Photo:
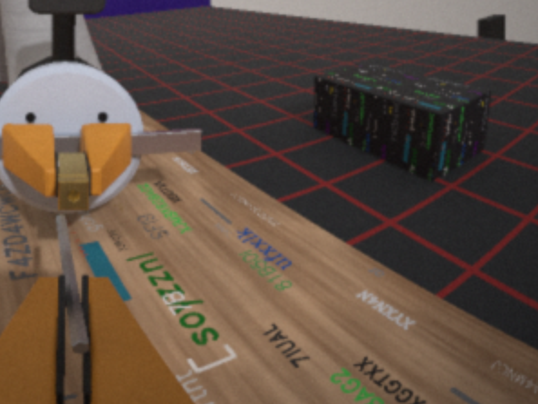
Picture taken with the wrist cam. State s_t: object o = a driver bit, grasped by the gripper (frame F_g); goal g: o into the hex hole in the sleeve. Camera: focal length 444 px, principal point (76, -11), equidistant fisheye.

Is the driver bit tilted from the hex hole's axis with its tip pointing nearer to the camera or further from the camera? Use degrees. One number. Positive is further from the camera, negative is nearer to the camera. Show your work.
If it were straight, the driver bit would be seen about 24° from end-on
It's seen about 20° from end-on
Its tail end leans 24 - 20 = 4° nearer to the camera, so its tip points further from the camera
Answer: 4
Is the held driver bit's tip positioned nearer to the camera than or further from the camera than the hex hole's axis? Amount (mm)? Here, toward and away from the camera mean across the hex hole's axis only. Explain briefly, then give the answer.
Tip at (60, 218), hex hole at (73, 196)
Gap along the axis ≈ 13.3 mm
Pushed straight in, it lands at (61, 201)
Its miss has a component of 5.5 px further from the camera
Scale that way ≈ 2.86 px/mm
Offset = 5.5 / 2.86 = 1.9 mm
Answer: 1.9 mm further
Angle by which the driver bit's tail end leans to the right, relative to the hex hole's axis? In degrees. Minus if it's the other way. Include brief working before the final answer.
Tip at (60, 218)
50 mm back along its center line: (73, 304)
If it were straight, that would be at (60, 321)
The difference has a component of 14.4 px to the right
At about 5.52 px/mm, that's 14.4 / 5.52 = 2.6 mm
Its tail end leans asin(2.6 / 50) = 3° that way, so its tip points to the left
Answer: 3
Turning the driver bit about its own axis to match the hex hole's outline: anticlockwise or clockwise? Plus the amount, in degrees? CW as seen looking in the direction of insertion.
Can't tell exactly from this view: probably between 38° clockwise and 10° anticlockwise. I'd look again from closer, or from another side.
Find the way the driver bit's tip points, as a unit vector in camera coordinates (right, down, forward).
[-0.08, 0.17, 0.98]
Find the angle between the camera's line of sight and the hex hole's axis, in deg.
21
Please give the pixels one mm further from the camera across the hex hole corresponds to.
2.9
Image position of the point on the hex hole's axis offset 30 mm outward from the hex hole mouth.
(76, 237)
